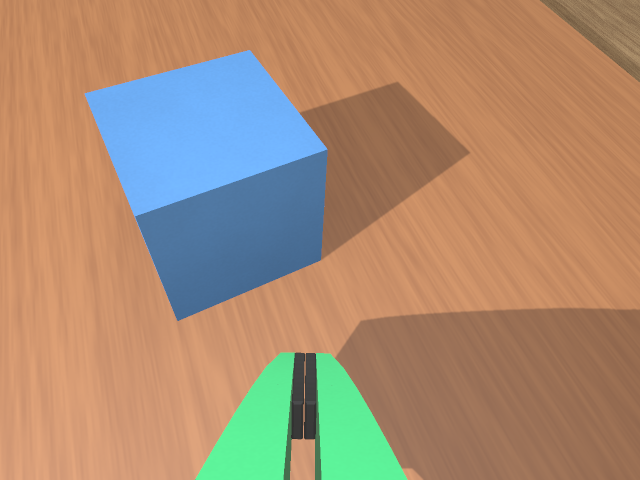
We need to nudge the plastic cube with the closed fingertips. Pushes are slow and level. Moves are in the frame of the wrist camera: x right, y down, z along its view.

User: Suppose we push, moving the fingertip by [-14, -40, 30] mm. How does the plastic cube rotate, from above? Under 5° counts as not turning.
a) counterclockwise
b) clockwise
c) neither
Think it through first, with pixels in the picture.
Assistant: The push goes from [304, 368] to [262, 211].
In the picture, it goes mostly up.
The center of mass is at [213, 184]. Projected to the push's height, it's at [217, 205].
The push's line passes right of the center of mass.
Pushing up, right of the center of mass, turns it counterclockwise.
Answer: a
